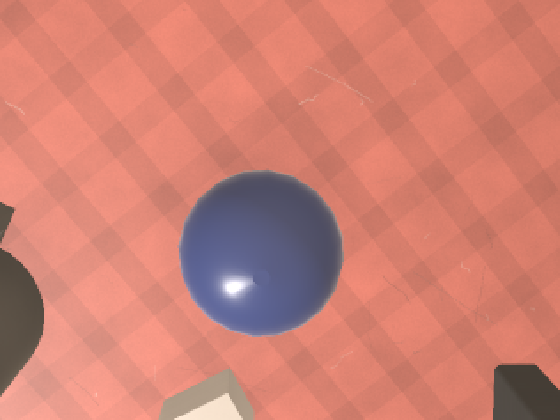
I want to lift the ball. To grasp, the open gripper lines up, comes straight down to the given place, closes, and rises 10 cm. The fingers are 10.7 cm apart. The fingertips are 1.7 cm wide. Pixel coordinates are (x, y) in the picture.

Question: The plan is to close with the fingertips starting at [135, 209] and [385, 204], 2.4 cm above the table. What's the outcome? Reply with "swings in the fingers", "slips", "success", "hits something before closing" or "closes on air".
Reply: success
